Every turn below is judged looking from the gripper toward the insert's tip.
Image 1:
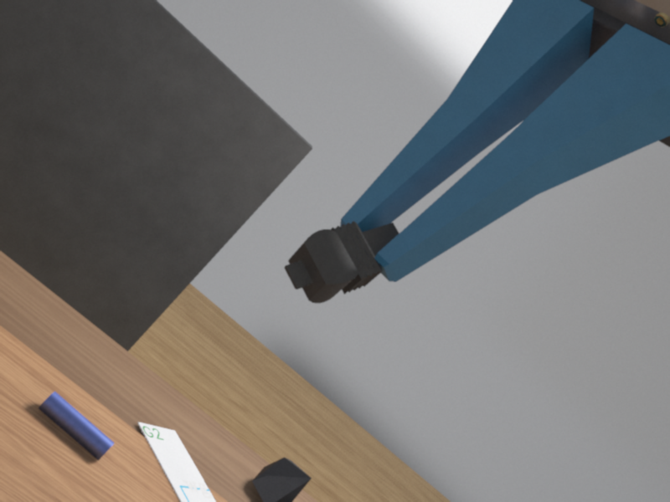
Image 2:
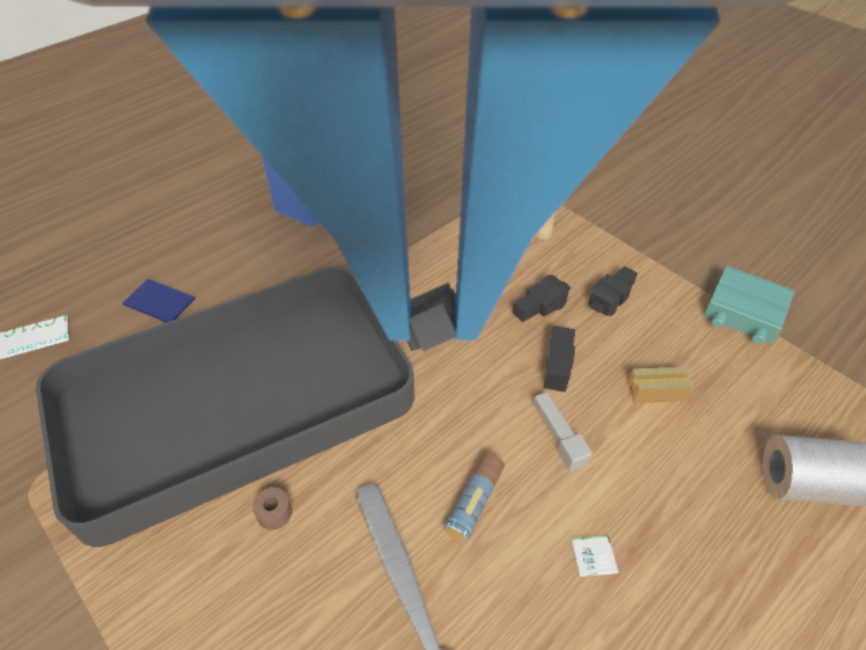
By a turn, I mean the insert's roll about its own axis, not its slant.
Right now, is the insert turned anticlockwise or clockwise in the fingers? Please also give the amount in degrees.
24° anticlockwise
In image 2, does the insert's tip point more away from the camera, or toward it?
away
